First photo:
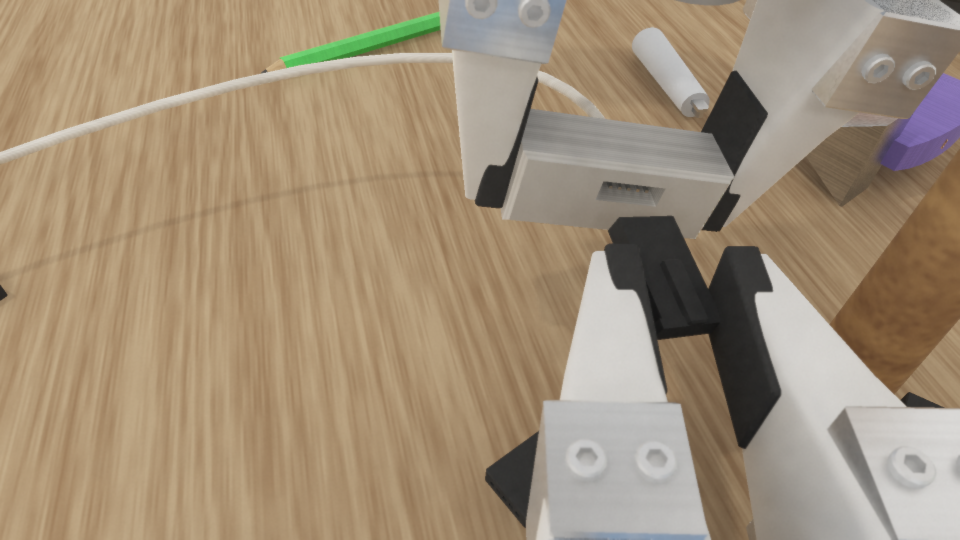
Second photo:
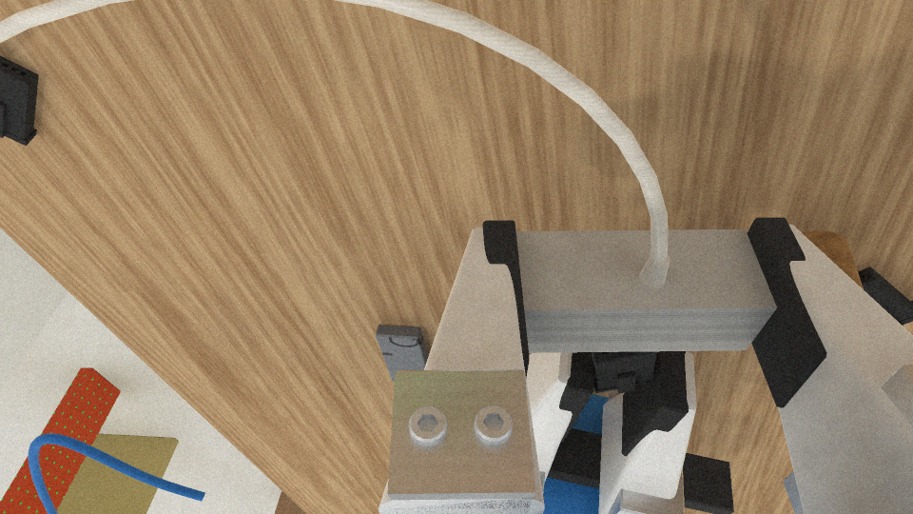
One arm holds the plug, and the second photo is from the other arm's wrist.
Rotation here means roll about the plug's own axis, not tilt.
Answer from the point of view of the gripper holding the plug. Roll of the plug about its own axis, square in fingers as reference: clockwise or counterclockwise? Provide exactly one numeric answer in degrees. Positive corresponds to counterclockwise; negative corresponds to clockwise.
-19.0
